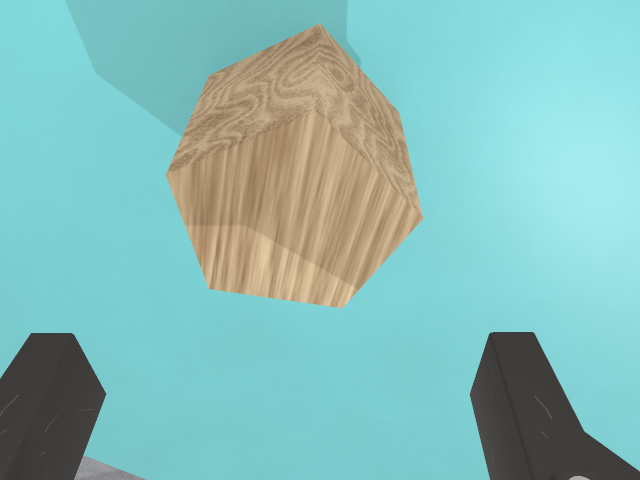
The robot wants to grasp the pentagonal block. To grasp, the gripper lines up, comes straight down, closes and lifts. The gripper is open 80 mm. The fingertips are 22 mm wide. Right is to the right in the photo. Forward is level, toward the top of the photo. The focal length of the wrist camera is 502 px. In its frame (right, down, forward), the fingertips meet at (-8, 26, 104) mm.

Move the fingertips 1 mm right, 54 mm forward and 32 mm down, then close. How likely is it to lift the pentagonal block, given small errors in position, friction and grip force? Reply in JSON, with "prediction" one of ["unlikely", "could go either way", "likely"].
{"prediction": "could go either way"}

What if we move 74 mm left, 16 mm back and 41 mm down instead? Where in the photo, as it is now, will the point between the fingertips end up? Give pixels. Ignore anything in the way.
(40, 277)

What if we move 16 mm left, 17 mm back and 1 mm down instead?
(218, 407)
